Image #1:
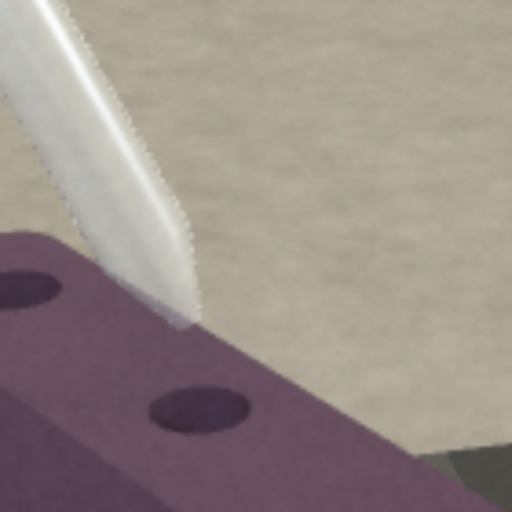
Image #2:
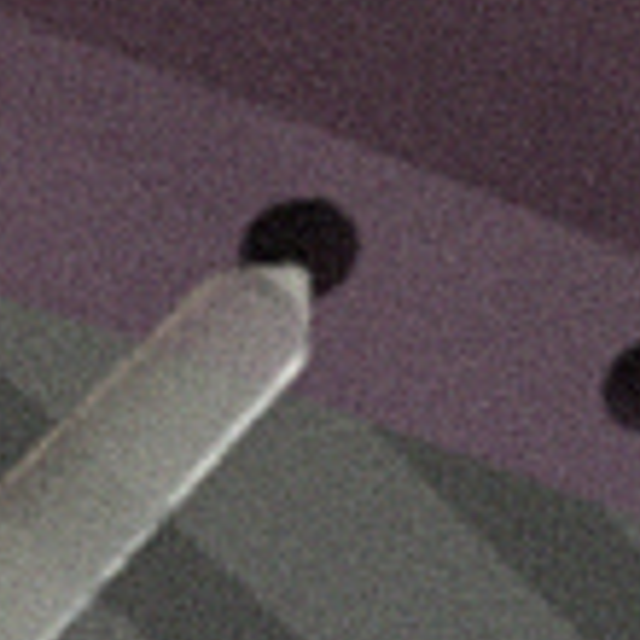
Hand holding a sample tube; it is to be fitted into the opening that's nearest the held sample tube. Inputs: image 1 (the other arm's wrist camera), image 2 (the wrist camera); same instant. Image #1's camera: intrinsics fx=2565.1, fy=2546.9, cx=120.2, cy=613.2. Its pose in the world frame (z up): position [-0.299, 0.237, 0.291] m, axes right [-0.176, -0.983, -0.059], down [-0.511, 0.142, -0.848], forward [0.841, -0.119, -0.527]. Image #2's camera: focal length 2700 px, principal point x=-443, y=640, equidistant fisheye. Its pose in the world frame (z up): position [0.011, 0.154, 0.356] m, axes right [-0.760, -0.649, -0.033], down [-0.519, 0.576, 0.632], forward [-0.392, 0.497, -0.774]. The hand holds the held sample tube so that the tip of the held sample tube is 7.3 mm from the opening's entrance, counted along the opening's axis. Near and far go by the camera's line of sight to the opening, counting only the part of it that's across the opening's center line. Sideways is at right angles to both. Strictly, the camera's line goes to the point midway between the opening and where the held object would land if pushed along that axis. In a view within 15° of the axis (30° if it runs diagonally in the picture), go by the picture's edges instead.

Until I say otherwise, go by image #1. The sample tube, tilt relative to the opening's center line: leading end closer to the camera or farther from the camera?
Closer
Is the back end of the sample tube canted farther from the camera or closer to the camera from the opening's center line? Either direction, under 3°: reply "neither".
Farther
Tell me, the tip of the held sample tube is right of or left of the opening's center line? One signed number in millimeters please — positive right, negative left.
-0.4
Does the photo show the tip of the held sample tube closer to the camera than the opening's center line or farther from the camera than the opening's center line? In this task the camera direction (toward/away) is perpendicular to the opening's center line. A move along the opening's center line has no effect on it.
Farther
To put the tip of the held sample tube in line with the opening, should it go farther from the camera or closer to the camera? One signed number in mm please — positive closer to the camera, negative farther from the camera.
2.7
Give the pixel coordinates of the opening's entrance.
x=199, y=409
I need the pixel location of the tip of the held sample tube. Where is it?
x=191, y=325
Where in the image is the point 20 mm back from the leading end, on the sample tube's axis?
x=80, y=133
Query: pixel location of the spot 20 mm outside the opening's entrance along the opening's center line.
x=189, y=207
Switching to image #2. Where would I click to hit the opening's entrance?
x=299, y=251
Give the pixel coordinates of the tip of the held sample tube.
x=295, y=279
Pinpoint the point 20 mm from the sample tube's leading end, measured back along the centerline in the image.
x=177, y=403
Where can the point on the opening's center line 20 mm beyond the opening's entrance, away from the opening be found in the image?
x=353, y=399
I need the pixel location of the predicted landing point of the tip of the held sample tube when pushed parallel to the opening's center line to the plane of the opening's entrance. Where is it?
x=277, y=228
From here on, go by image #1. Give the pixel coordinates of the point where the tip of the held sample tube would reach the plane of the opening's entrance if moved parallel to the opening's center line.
x=194, y=396
